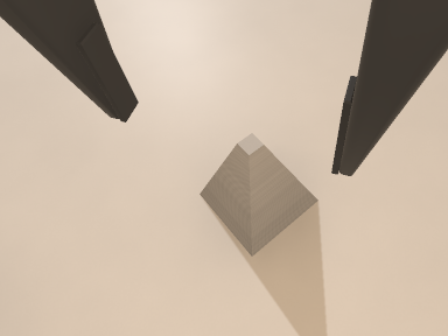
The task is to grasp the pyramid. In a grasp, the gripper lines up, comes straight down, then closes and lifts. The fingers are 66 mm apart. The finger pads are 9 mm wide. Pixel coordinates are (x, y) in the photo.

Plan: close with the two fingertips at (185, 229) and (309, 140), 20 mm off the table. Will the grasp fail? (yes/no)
no
